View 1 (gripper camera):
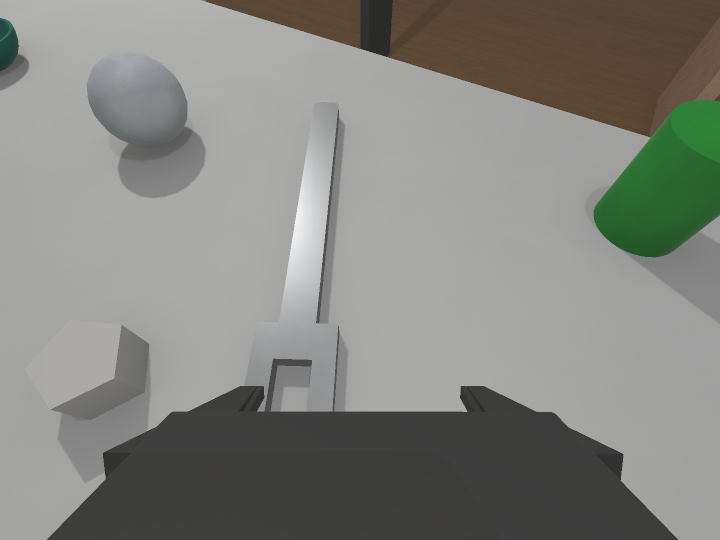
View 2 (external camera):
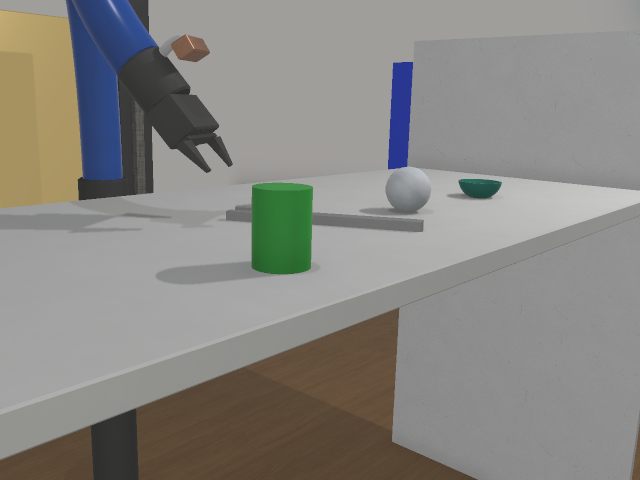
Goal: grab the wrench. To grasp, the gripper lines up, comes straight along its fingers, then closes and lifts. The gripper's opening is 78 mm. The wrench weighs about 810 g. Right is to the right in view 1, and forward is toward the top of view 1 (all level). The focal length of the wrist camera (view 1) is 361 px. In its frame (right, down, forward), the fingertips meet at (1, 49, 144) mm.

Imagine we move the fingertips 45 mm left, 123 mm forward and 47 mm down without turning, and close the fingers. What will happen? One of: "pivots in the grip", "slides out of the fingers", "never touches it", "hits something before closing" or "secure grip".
never touches it

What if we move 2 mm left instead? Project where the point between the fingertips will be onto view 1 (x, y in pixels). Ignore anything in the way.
(355, 391)

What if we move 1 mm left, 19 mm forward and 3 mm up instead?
(358, 344)

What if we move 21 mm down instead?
(362, 402)

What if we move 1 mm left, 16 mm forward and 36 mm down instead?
(360, 375)
